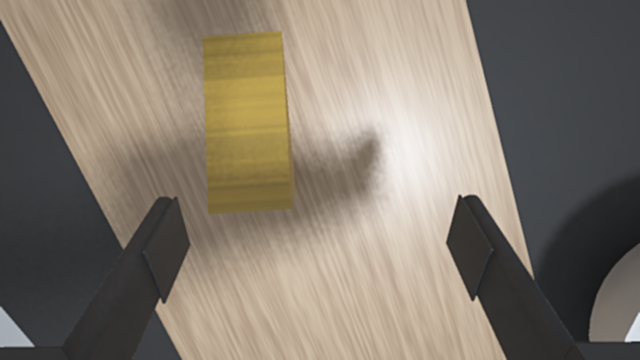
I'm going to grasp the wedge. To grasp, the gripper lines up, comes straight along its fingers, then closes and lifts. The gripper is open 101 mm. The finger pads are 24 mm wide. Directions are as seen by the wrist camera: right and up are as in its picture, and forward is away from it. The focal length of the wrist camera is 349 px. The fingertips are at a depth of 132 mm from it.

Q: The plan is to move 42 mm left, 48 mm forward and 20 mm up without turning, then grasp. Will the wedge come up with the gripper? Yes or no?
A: No

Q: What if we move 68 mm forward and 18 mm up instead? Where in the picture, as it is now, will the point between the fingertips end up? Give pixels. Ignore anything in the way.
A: (318, 175)

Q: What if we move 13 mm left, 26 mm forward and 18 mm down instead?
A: (291, 254)

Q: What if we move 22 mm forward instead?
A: (318, 214)

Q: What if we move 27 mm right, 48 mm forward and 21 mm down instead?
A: (370, 250)

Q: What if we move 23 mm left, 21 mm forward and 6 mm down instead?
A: (266, 229)

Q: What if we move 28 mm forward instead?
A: (318, 213)

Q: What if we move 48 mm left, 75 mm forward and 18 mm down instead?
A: (238, 235)
